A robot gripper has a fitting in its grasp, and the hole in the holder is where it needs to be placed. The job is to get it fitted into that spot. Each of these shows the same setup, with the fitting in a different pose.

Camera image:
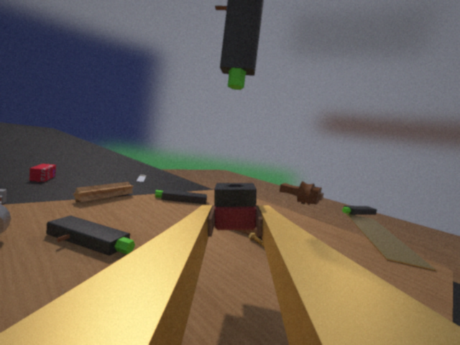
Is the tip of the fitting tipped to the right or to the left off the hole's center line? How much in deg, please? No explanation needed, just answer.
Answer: left, 6.8°
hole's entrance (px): [235, 185]
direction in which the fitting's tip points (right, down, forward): [-0.12, 0.99, 0.03]

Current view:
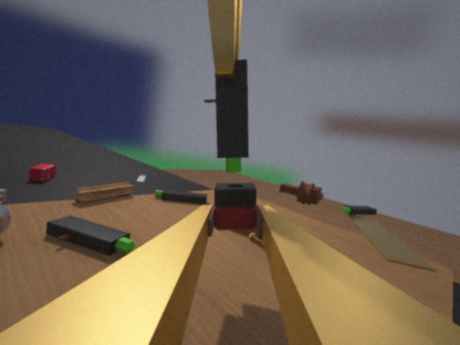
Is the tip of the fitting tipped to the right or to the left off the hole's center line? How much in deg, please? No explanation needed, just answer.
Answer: right, 1.1°
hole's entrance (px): [235, 185]
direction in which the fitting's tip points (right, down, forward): [0.02, 1.00, 0.08]

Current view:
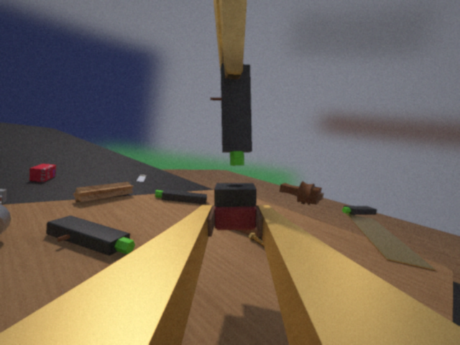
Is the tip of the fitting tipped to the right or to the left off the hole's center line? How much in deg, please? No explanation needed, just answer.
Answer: right, 1.2°
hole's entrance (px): [235, 185]
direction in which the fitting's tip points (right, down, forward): [0.02, 1.00, -0.02]

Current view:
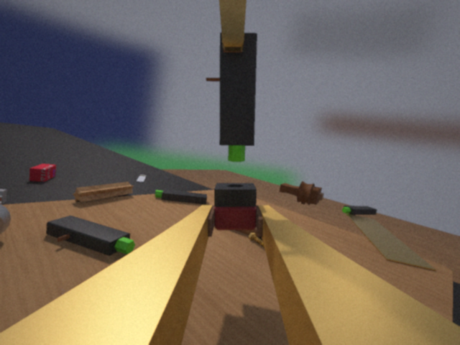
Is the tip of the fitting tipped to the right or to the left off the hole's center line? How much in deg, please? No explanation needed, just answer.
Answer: left, 0.8°
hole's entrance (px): [235, 185]
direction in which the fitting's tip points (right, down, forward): [-0.01, 0.99, 0.15]

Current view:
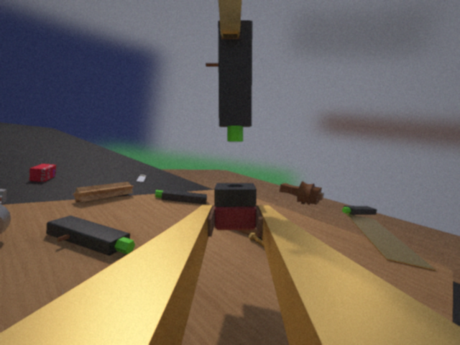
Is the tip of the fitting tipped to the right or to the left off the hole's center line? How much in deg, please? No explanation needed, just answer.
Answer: 0.0°
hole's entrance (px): [235, 185]
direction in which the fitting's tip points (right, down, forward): [0.00, 0.99, 0.11]

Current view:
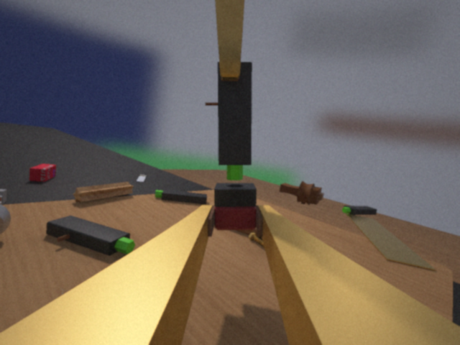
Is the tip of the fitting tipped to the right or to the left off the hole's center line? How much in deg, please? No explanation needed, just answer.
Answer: 0.0°
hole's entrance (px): [235, 185]
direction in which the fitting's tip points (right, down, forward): [0.00, 0.99, 0.11]
